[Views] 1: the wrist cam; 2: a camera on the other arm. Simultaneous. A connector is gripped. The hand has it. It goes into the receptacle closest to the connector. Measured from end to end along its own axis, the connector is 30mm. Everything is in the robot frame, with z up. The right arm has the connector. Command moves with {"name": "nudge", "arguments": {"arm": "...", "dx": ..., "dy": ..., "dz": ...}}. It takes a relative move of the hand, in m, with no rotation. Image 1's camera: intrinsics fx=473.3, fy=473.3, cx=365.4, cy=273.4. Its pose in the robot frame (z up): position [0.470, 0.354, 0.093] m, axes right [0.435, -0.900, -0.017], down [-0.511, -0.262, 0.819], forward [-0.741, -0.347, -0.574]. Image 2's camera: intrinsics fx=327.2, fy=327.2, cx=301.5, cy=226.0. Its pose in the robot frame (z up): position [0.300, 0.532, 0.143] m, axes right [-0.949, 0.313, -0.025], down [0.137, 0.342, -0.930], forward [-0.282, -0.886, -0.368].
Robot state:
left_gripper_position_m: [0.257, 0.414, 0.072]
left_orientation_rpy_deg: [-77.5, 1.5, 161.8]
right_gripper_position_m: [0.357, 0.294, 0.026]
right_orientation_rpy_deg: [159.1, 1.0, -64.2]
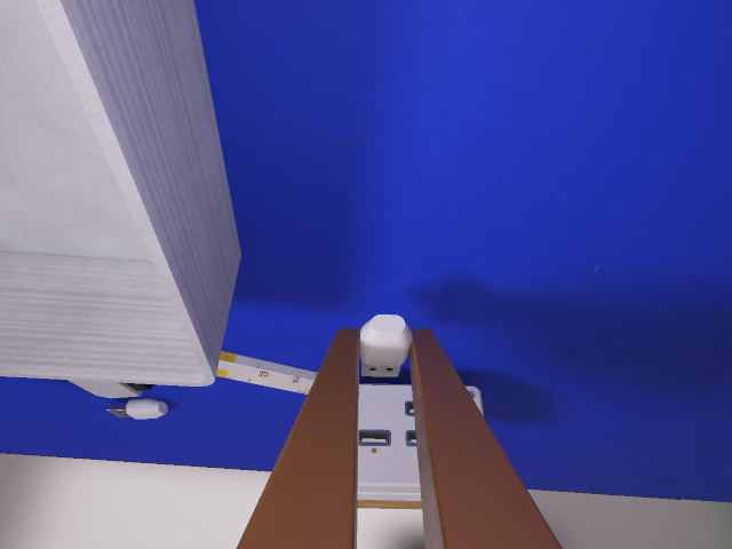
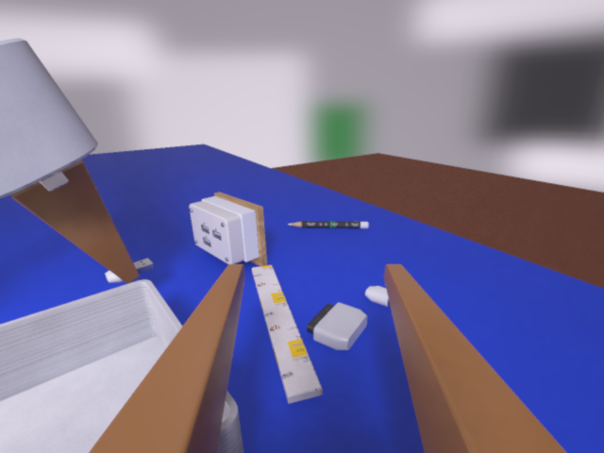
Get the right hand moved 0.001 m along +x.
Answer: {"name": "nudge", "arguments": {"arm": "right", "dx": 0.001, "dy": 0.000, "dz": 0.000}}

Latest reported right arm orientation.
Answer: [159.1, 1.0, -64.2]

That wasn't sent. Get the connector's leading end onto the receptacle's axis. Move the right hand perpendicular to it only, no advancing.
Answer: {"name": "nudge", "arguments": {"arm": "right", "dx": 0.000, "dy": 0.001, "dz": 0.006}}
